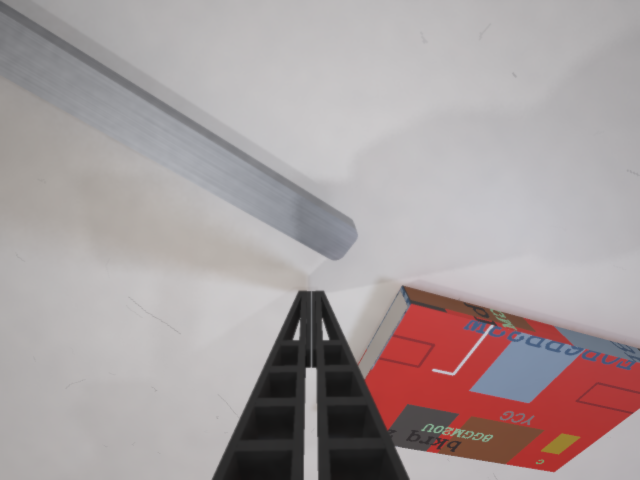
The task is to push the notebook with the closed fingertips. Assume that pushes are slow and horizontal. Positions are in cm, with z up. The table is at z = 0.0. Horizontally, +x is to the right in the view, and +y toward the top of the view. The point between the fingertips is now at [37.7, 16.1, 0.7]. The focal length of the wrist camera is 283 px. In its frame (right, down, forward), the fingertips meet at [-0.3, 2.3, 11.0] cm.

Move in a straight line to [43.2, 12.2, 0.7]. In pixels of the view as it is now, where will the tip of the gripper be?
[432, 365]

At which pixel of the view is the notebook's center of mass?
[491, 395]

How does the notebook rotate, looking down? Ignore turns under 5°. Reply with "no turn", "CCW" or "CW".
no turn

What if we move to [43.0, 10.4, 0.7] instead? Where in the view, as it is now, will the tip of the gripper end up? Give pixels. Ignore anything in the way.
[422, 390]

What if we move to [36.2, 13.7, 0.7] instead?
[276, 344]

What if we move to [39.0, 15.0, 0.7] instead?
[344, 319]
